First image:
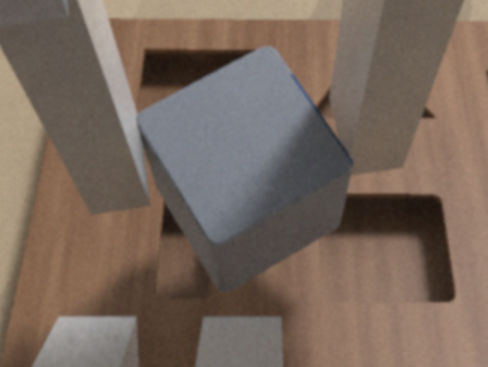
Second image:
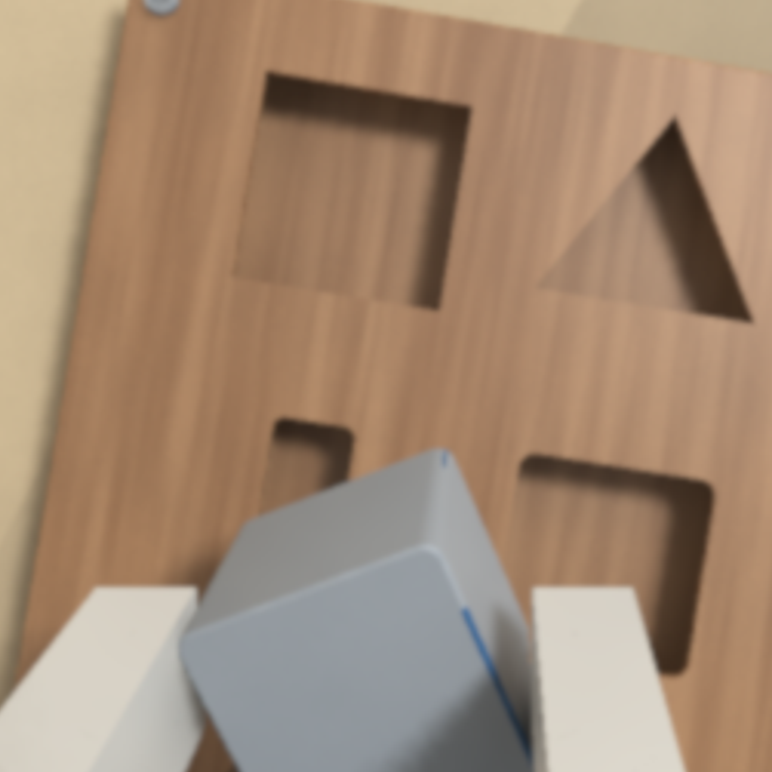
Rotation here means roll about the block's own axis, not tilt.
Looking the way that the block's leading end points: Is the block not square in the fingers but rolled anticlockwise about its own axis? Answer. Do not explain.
yes
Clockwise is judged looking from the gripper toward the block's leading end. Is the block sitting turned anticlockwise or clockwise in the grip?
anticlockwise
